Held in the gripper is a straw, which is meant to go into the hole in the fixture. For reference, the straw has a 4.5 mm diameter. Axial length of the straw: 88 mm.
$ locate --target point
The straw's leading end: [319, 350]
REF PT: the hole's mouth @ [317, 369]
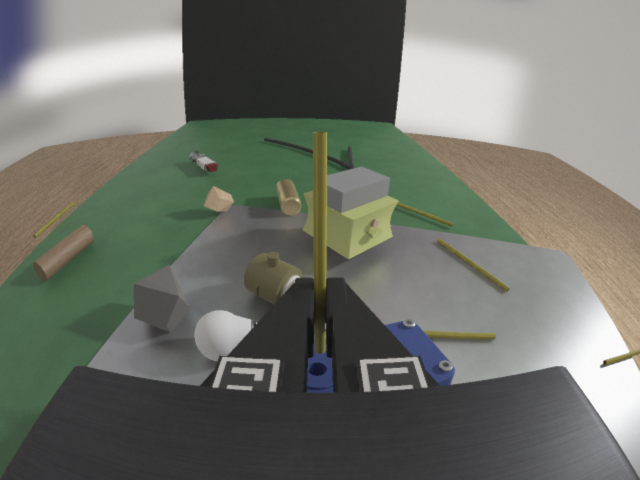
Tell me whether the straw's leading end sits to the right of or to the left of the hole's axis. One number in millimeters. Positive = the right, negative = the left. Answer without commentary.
1.2
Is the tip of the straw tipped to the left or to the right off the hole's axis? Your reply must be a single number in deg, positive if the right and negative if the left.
0
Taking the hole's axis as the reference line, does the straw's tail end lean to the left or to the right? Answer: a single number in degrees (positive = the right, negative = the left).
0
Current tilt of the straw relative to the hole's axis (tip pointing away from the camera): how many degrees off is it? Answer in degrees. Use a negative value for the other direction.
0
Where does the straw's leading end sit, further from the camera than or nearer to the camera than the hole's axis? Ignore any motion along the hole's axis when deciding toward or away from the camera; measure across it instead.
Further
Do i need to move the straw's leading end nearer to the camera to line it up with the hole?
Yes
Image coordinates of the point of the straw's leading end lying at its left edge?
[314, 350]
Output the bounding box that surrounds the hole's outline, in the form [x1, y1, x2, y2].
[307, 362, 326, 375]
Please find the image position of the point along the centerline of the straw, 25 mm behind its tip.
[319, 302]
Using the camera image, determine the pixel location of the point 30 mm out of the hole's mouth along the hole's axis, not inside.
[316, 311]
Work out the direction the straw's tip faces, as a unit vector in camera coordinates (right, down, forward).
[0.00, 0.92, 0.39]
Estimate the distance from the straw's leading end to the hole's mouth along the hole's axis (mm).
5.2
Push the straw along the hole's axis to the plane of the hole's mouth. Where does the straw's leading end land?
[319, 359]
